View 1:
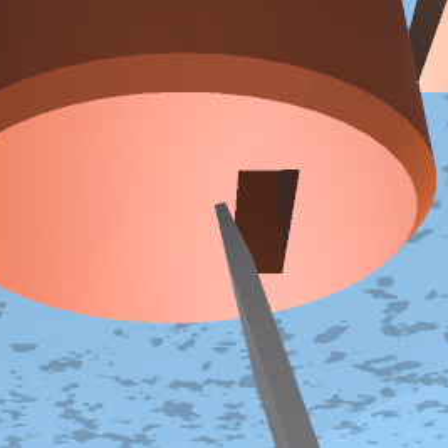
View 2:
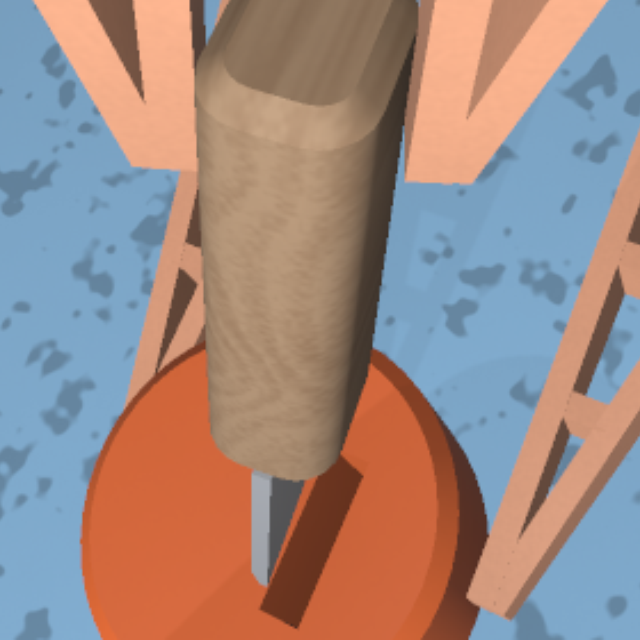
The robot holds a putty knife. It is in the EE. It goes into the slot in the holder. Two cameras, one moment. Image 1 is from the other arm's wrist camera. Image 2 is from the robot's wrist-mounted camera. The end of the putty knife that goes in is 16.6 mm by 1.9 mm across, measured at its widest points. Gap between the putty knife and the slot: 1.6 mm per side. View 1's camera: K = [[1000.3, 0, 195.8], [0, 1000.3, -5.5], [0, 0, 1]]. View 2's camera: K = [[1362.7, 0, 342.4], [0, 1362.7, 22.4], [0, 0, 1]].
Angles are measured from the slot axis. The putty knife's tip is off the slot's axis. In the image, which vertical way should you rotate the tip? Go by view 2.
Up

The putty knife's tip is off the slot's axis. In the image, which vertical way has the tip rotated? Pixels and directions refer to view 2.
Down

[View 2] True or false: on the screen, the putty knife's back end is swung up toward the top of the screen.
True

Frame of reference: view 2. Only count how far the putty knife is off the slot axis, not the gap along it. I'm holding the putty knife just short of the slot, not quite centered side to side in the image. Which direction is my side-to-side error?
Leftward.

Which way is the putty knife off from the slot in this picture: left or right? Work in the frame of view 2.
left

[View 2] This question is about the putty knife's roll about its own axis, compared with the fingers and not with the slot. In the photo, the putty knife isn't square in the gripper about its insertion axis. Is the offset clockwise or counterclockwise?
Clockwise

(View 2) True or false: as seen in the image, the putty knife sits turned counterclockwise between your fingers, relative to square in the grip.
False

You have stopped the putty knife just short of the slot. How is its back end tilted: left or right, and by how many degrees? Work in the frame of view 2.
Right, 18°

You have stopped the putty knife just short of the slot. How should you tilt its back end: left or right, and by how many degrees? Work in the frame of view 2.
Left, 18°

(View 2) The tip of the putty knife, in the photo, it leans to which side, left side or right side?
left

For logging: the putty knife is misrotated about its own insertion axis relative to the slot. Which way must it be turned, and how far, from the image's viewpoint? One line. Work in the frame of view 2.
clockwise 8 degrees

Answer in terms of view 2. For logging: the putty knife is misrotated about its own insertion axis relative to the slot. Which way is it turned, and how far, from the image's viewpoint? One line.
counterclockwise 8 degrees

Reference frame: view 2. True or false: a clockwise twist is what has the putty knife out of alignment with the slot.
False
